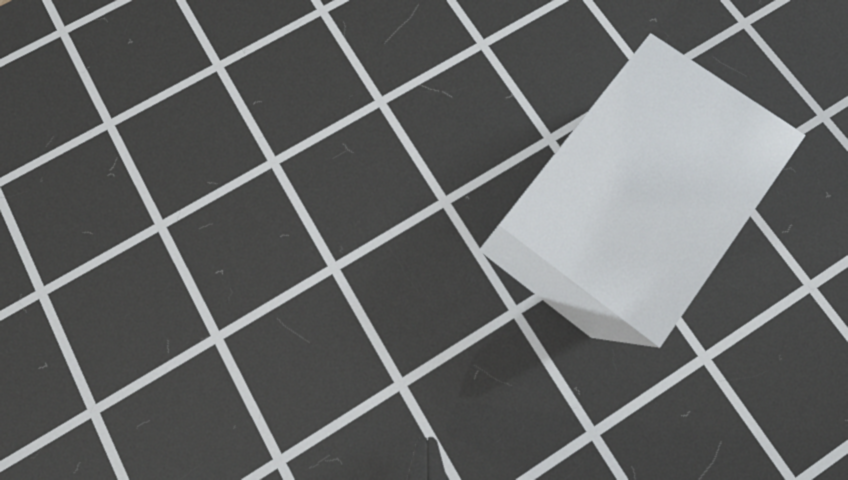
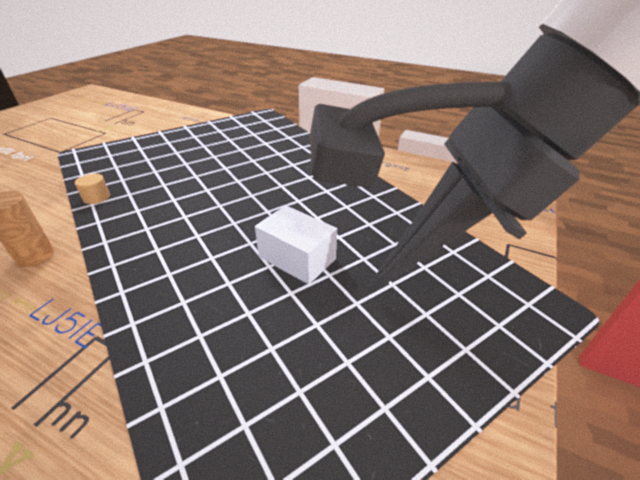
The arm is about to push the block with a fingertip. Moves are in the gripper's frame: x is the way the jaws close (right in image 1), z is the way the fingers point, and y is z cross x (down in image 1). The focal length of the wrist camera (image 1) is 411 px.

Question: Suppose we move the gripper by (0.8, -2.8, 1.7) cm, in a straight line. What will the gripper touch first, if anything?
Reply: Nothing

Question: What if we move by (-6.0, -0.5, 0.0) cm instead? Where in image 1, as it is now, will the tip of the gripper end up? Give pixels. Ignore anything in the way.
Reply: (201, 431)
